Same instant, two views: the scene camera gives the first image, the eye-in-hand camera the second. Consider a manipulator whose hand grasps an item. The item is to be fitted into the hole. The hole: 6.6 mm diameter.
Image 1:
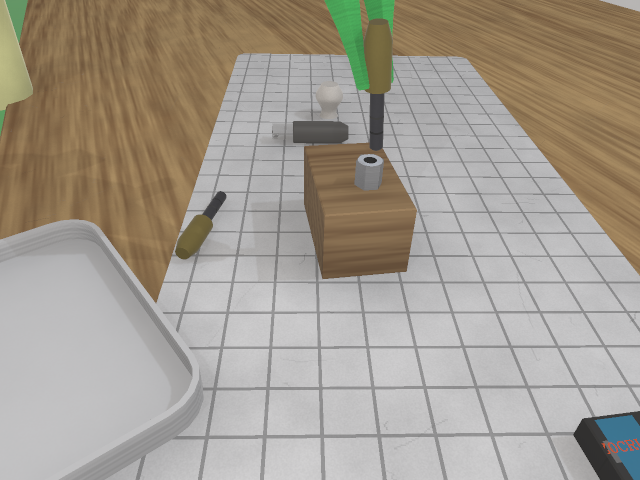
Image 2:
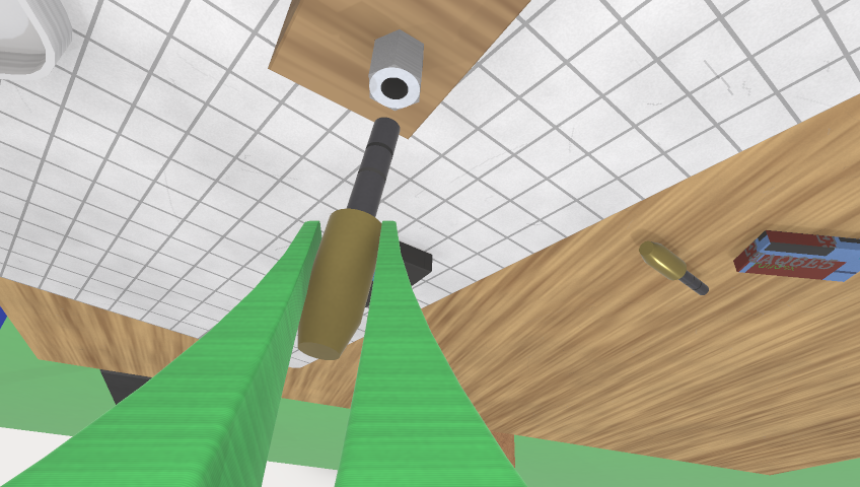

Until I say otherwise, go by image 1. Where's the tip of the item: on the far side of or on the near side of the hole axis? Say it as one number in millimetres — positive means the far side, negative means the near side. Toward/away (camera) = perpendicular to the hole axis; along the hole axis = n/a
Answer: -3

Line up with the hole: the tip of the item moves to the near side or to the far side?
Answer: Far side

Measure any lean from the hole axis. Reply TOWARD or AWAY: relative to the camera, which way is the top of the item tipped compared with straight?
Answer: TOWARD

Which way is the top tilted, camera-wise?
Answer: Toward the camera.

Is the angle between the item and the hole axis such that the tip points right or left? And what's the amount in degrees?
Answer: 4.0° right

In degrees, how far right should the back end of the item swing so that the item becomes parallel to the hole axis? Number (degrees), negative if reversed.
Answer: 4.0
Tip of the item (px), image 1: (376, 148)
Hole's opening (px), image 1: (370, 160)
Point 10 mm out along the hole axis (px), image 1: (372, 141)
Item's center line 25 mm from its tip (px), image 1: (377, 98)
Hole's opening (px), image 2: (394, 88)
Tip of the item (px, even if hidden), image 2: (387, 124)
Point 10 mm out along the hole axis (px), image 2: (390, 117)
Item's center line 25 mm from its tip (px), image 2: (362, 207)
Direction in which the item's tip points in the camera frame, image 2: [0.17, -0.82, 0.55]
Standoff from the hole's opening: 8 mm
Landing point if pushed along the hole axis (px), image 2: (391, 101)
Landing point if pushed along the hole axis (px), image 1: (374, 163)
